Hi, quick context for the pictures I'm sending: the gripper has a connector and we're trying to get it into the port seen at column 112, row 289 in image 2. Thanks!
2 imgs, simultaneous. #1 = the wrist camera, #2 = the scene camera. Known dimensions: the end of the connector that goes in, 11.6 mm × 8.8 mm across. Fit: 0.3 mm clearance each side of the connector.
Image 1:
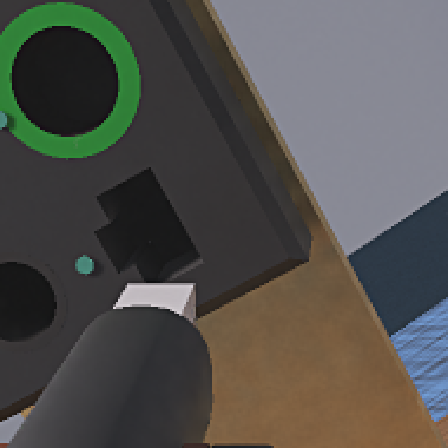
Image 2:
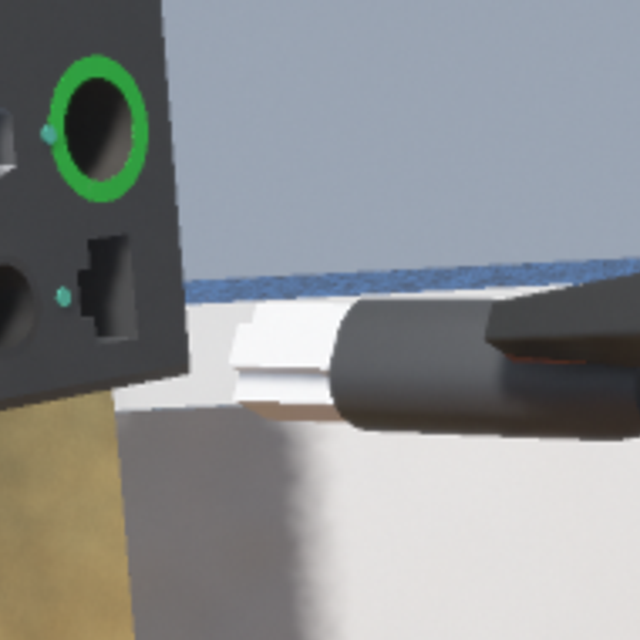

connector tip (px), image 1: (164, 339)
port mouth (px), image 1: (150, 229)
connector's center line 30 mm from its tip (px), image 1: (121, 432)
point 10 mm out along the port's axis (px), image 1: (138, 247)
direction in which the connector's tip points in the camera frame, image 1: [0.00, -0.35, 0.94]
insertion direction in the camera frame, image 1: [0.00, -0.35, 0.94]
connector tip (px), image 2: (261, 361)
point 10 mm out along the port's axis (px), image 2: (176, 289)
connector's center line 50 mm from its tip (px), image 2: (622, 371)
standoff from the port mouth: 21.9 mm
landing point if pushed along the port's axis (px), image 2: (119, 357)
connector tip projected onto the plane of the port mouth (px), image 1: (186, 290)
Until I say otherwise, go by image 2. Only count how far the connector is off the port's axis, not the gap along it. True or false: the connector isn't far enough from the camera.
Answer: False
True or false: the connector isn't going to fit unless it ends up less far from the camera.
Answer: True
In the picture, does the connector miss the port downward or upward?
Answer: It misses downward in the picture.
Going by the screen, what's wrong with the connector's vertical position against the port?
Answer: It's low
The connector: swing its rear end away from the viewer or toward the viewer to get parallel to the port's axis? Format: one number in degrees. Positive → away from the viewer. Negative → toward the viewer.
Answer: 0.0
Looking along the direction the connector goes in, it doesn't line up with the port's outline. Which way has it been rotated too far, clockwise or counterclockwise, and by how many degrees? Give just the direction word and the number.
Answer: clockwise 27.7
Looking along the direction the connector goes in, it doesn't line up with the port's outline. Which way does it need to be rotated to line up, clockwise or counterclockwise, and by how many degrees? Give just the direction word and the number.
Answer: counterclockwise 27.7
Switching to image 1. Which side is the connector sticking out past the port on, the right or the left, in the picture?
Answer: right
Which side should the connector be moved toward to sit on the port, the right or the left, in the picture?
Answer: left
